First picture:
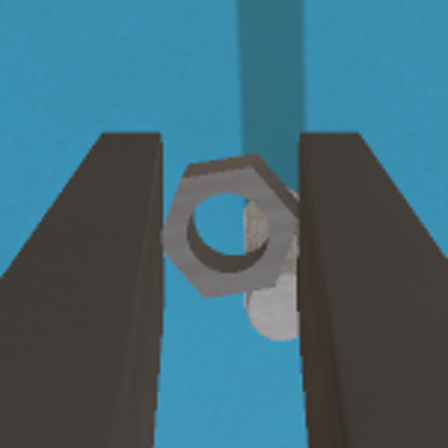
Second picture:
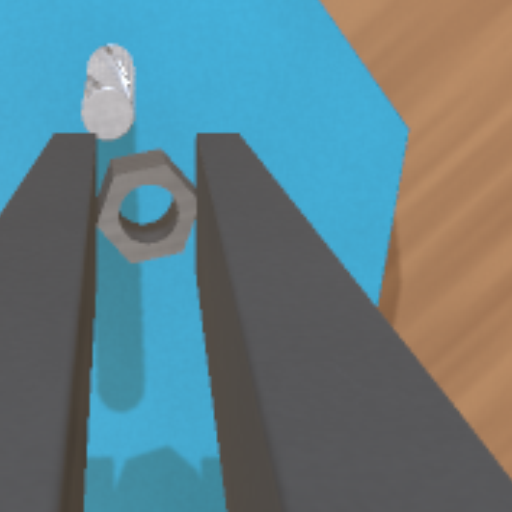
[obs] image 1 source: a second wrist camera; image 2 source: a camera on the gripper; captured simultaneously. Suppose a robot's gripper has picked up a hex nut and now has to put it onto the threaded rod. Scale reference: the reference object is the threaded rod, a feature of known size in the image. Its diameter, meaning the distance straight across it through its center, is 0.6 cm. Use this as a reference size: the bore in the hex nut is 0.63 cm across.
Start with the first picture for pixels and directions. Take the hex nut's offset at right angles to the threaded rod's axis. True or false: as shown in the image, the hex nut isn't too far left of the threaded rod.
False
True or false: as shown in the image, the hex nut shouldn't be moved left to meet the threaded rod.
True
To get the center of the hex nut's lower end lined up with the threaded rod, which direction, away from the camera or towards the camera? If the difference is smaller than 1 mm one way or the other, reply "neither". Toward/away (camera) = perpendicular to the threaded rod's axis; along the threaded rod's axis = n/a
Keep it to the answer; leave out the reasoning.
away
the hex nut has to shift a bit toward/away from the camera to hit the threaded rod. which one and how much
away, 8.4 mm
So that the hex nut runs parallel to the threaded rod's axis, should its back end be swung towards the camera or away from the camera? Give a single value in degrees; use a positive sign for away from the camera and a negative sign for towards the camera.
4.0
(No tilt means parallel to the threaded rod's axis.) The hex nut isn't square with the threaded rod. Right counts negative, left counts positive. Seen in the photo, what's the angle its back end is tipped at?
5.0°
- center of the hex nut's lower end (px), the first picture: (233, 216)
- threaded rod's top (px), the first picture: (282, 307)
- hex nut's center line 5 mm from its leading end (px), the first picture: (228, 233)
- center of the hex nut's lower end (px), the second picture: (143, 195)
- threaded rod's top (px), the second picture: (108, 114)
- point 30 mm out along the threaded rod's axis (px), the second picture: (102, 205)
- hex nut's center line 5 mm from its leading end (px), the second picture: (148, 213)
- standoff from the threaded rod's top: 1.7 mm
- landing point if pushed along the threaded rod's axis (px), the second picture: (143, 190)
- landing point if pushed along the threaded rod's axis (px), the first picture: (233, 209)
